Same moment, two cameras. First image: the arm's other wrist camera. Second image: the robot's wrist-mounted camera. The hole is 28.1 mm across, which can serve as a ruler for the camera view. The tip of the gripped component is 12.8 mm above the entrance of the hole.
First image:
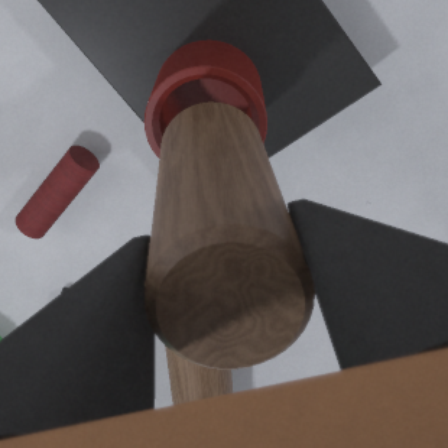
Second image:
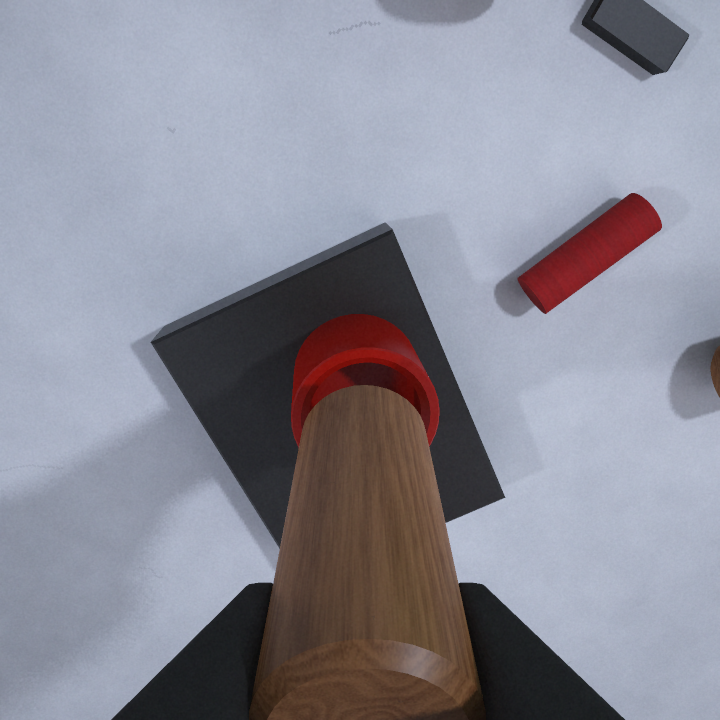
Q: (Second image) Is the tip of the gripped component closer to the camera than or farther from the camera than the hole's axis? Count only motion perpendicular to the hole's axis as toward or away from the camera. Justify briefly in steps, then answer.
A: The second image: tip at (363, 437), hole at (366, 418)
The first image: tip at (211, 147), hole at (205, 125)
Let g be the gap along the axis, d the offset away from the second image's camera, and s the offset to the right in the second image
s ≈ -1.4 mm
In the second image it looks 3.9 mm out along the axis: 0.45 g + 0.9 d + 0.01 s = 3.9
In the first image it looks 6.0 mm out along the axis: 0.39 g - 0.8 d + 0.44 s = 6.0
Solving: g = 12.8 mm, d = -2.0 mm
Answer: Closer
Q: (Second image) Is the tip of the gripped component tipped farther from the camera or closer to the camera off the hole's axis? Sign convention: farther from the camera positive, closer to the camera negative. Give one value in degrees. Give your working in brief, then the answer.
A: If it were straight, the gripped component would be seen about 28° from end-on
It's seen about 30° from end-on
Its back end leans 30 - 28 = 2° farther from the camera, so its tip points closer to the camera
Answer: -2
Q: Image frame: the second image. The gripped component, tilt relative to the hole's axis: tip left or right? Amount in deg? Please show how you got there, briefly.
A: Tip at (363, 437)
50 mm back along its center line: (366, 614)
If it were straight, that would be at (395, 601)
The difference has a component of 31.6 px left
At about 7.01 px/mm, that's 31.6 / 7.01 = 4.5 mm
Its back end leans asin(4.5 / 50) = 5° that way, so its tip points right
Answer: Right, 5°
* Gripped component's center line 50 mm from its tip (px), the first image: (222, 245)
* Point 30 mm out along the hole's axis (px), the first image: (200, 172)
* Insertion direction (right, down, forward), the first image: [0.07, -0.35, 0.93]
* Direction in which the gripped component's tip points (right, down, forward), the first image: [0.00, -0.29, 0.96]
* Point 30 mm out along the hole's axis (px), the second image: (380, 485)
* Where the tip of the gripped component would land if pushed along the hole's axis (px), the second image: (359, 412)
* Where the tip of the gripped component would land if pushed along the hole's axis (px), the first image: (212, 129)
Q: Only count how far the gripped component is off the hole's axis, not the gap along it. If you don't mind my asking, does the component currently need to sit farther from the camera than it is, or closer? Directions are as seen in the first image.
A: closer
